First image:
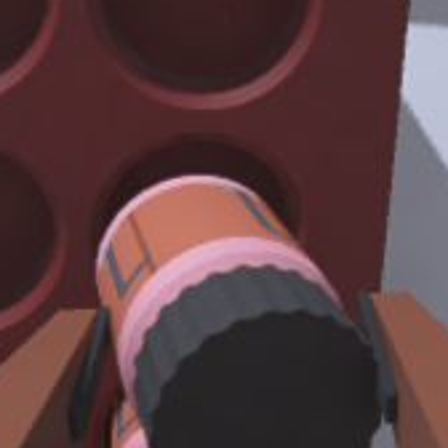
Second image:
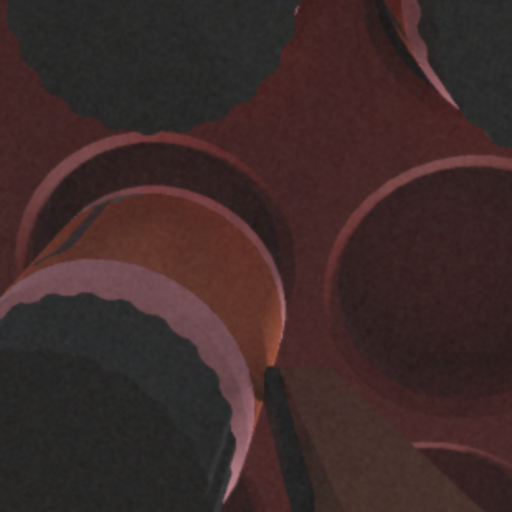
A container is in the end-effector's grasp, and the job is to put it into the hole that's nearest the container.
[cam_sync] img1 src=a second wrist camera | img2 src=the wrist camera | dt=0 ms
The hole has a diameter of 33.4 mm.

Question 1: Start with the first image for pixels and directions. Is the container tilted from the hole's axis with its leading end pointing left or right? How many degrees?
Left, 9°
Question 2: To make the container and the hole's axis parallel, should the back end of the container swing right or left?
Left
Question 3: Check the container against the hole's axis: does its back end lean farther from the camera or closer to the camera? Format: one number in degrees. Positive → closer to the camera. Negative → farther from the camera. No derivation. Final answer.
-1
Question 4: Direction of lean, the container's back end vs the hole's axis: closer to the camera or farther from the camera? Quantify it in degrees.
Farther, 1°
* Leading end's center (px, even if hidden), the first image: x=189, y=260
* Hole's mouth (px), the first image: x=199, y=235
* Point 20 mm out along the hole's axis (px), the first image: x=209, y=288
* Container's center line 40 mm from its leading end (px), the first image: x=260, y=397
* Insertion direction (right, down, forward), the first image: [-0.15, -0.32, 0.93]
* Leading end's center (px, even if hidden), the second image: x=166, y=296
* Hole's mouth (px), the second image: x=154, y=266
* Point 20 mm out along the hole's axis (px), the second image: x=139, y=332
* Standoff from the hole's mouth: 9.5 mm
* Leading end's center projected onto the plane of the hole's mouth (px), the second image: x=171, y=267
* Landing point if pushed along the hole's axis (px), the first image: x=186, y=236
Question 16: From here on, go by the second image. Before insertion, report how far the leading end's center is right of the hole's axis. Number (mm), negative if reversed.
+2.2
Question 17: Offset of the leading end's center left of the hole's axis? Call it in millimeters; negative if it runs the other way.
-2.2
